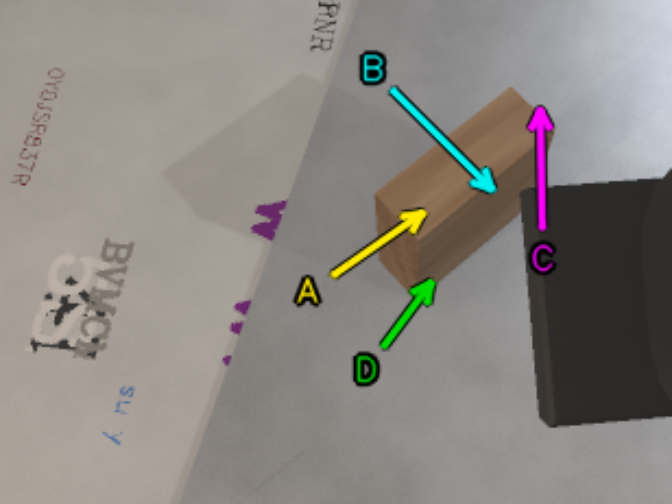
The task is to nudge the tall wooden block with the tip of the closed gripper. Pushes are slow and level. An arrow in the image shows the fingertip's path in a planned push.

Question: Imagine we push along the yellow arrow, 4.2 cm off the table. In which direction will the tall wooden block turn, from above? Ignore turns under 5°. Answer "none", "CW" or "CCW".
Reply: none
